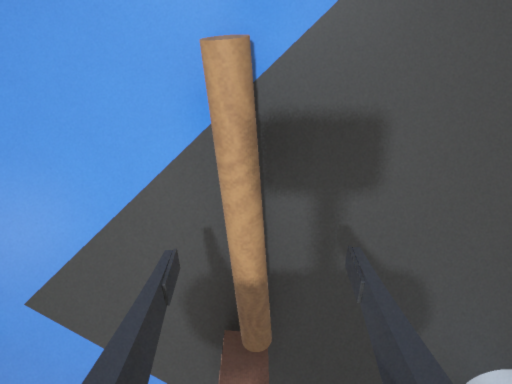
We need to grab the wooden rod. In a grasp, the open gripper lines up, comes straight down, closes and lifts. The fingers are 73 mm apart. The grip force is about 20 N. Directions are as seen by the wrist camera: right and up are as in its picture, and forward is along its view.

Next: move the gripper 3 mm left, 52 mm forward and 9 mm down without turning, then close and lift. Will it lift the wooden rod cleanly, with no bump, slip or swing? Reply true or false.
true

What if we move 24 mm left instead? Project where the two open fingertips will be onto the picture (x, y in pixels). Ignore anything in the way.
(124, 258) and (291, 255)

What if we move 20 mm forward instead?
(189, 250) and (336, 248)

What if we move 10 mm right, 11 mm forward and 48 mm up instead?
(206, 152) and (362, 148)

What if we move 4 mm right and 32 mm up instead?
(187, 185) and (354, 182)

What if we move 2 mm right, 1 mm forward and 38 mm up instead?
(184, 171) and (350, 168)

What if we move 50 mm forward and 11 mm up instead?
(198, 222) and (322, 220)

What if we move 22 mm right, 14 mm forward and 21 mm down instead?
(230, 296) and (383, 294)
